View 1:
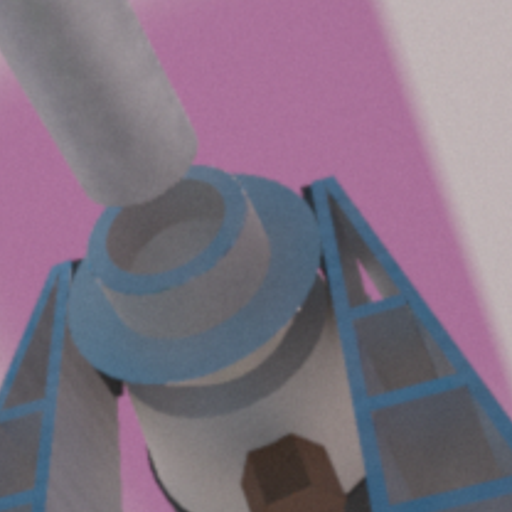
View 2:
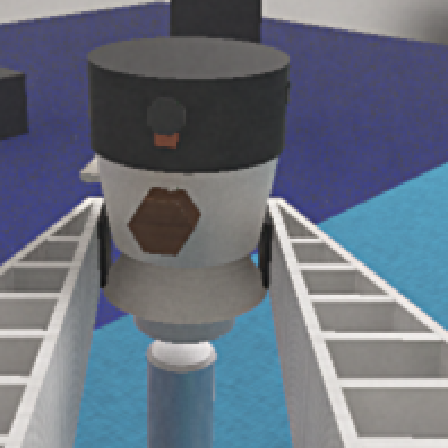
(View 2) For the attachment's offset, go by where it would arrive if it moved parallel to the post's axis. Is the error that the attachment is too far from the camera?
No
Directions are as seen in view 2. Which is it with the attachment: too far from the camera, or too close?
Too close to the camera, 1.7 mm.
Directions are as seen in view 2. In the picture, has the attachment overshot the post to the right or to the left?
It has overshot to the right.
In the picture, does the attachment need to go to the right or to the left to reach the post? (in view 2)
It needs to go to the left.
